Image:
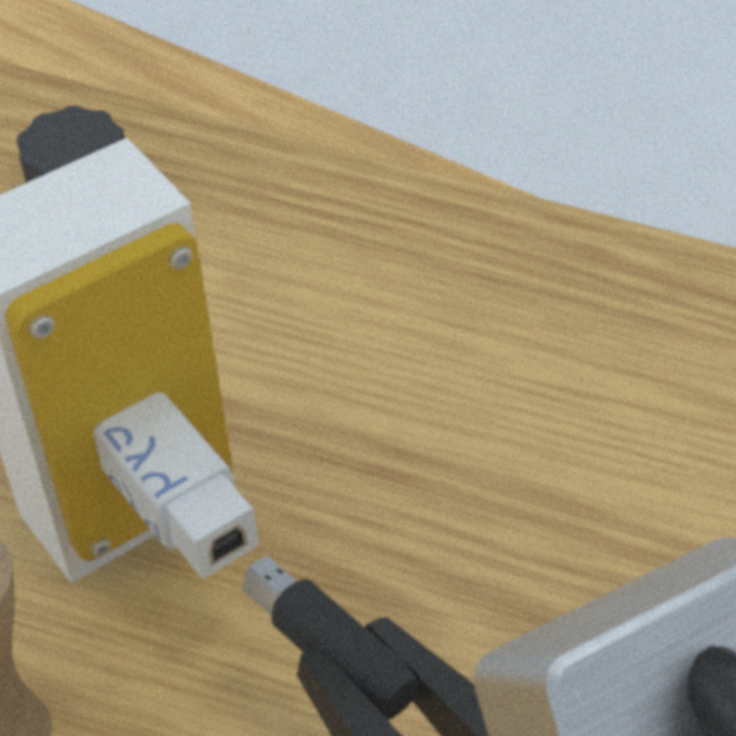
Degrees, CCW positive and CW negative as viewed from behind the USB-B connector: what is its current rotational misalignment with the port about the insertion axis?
-15°
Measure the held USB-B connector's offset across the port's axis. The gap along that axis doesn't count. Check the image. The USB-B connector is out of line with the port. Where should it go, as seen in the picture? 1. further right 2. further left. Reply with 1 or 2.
2
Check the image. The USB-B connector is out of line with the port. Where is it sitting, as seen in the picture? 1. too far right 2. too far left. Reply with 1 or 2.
1
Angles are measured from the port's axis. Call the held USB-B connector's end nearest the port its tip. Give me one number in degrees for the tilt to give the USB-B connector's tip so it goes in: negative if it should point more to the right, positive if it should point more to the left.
-7°
